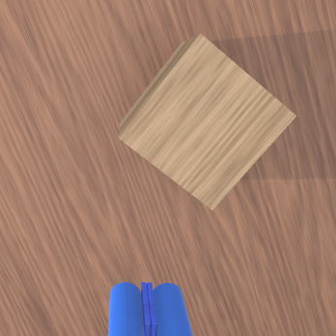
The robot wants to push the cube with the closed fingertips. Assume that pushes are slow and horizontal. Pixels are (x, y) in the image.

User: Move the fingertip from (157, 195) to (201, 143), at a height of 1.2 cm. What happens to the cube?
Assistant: It slides, and turns counterclockwise by about 30° (seen from above).
